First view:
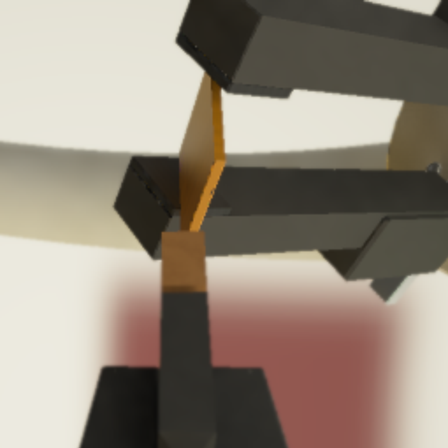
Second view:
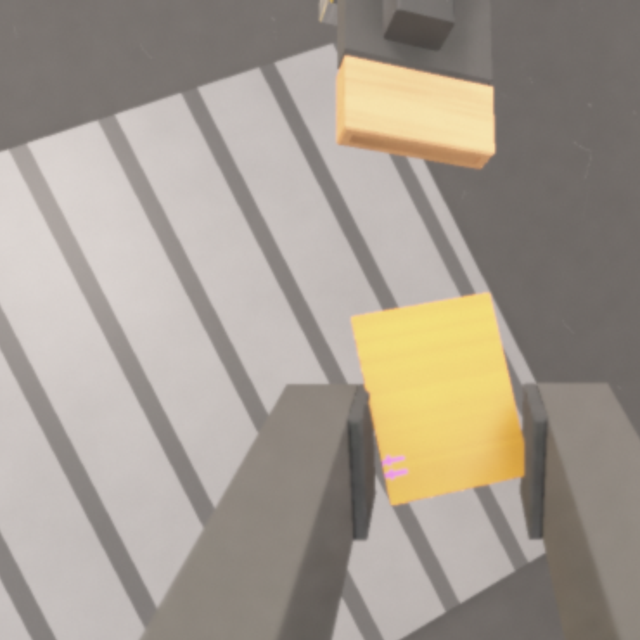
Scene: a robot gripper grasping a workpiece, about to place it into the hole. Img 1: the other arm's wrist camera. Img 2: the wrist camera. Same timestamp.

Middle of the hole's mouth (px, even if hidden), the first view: (179, 304)
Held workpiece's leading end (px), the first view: (201, 210)
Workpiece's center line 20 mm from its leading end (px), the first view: (199, 142)
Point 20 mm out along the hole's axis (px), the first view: (178, 236)
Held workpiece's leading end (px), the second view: (420, 305)
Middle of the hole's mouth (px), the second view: (416, 150)
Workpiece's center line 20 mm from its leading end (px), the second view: (445, 420)
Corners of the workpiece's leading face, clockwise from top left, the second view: (351, 316), (489, 292), (487, 295), (350, 319)
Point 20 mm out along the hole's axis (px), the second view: (417, 254)
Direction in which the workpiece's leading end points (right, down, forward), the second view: [-0.22, -0.97, 0.09]
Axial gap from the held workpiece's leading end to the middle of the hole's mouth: 31.2 mm
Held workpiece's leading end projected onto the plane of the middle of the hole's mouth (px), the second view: (418, 136)
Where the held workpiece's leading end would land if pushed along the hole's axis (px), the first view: (207, 309)
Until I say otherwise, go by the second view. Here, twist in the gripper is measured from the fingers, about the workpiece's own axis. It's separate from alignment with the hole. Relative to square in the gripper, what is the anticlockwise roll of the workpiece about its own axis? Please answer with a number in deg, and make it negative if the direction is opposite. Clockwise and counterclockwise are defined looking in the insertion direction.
-8
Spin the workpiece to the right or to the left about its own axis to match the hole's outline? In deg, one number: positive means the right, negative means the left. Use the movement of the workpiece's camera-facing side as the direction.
+13
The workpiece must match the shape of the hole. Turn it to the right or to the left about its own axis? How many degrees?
13° right
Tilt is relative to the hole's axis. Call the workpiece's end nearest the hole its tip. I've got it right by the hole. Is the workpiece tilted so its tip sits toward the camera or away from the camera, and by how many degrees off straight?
Tip toward the camera, 4°
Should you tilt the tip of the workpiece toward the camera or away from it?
away
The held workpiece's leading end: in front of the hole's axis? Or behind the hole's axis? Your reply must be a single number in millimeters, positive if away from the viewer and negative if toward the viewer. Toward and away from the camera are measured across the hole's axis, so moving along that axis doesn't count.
-4.8
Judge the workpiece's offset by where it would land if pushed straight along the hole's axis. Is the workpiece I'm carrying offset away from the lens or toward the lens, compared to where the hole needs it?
It's offset toward the lens.
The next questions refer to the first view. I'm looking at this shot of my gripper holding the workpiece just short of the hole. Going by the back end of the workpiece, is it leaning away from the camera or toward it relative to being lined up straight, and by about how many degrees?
Toward the camera, 12°
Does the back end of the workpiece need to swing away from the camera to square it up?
Yes
